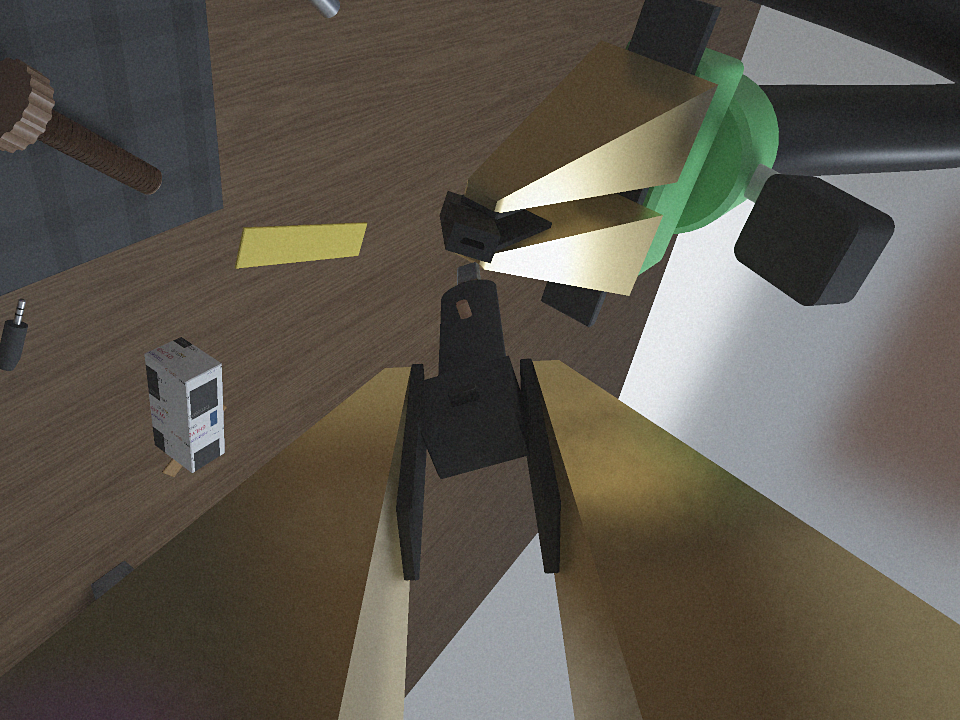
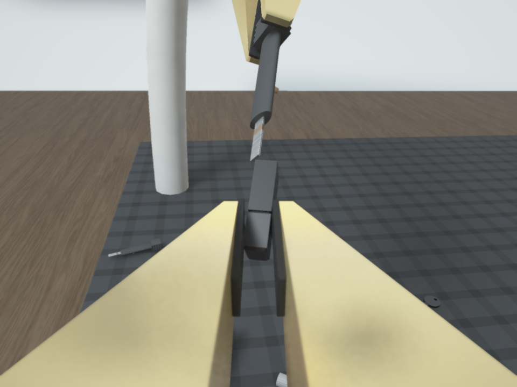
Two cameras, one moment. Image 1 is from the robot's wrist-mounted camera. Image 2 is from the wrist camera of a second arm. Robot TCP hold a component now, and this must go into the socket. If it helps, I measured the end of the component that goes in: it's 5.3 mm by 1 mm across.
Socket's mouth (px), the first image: (473, 243)
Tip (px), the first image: (467, 266)
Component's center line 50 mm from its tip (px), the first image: (472, 373)
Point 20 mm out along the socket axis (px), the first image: (481, 274)
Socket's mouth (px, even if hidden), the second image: (267, 168)
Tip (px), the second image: (255, 158)
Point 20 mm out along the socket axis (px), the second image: (274, 117)
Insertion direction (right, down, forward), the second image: [-0.12, 0.90, -0.42]
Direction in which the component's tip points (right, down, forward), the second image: [-0.11, 0.87, -0.48]
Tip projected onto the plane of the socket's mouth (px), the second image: (253, 168)
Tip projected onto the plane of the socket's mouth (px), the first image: (466, 260)

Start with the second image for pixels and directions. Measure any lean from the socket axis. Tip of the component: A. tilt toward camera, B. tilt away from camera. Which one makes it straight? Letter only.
B

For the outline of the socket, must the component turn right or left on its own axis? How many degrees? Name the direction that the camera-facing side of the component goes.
Left, 37°

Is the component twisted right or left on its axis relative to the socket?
Right

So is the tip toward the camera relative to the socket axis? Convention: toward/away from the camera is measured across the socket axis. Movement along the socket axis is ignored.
No

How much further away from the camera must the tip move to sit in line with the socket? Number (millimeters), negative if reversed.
-0.9

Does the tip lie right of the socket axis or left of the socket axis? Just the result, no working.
Left

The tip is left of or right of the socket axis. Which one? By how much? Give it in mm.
Left, 4.3 mm
